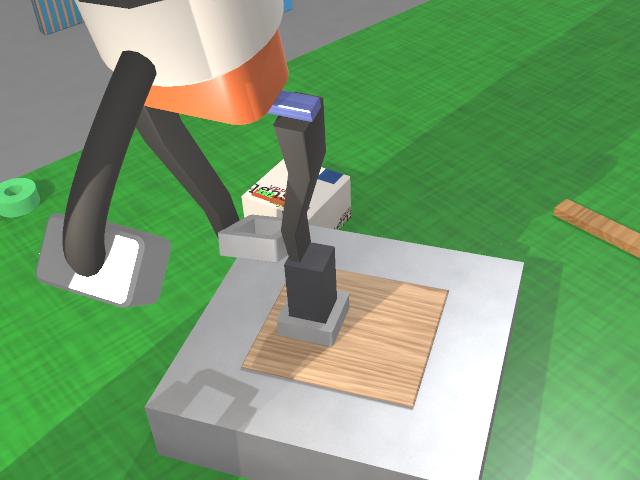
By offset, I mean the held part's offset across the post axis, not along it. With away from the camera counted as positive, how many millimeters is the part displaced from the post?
-14.8 mm
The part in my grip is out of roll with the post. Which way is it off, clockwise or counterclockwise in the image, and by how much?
Clockwise, by 6.0°.
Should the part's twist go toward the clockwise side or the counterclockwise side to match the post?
counterclockwise
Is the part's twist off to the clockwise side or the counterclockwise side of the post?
clockwise
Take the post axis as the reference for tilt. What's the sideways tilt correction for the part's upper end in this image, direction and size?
Left, 1.9°
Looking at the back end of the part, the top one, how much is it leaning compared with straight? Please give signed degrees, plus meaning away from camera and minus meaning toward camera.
+21.0°
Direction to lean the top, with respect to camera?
Toward the camera.
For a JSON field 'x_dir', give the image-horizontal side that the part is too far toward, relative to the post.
left
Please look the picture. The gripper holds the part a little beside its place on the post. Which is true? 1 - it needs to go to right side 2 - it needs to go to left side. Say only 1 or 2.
1
